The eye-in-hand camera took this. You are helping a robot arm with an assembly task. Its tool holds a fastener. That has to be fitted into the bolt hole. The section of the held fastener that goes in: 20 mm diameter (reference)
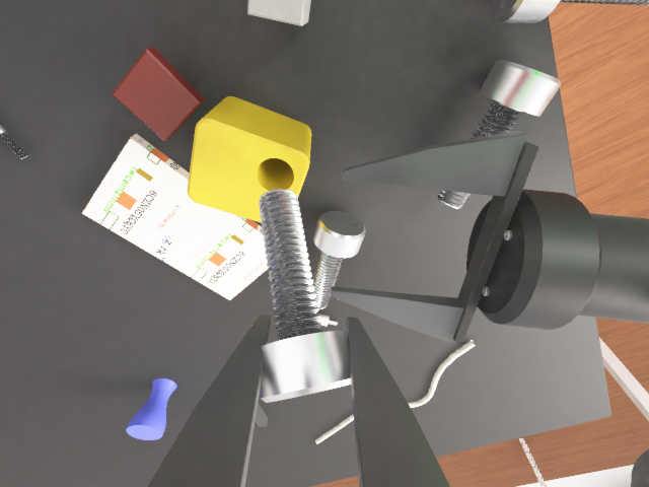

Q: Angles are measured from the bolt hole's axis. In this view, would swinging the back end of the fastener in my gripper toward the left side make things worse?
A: No
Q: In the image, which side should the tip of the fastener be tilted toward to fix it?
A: Right
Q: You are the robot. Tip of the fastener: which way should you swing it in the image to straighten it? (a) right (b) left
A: a
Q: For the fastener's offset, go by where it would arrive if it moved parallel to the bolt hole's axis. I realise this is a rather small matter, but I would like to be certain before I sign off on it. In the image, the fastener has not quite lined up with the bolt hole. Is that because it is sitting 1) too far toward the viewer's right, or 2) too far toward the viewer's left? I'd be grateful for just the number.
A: 1
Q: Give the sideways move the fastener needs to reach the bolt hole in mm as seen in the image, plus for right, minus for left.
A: -4.2 mm
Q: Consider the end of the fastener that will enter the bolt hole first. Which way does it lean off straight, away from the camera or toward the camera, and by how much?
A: Toward the camera, 25.8°
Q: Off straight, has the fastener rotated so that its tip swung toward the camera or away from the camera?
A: Toward the camera
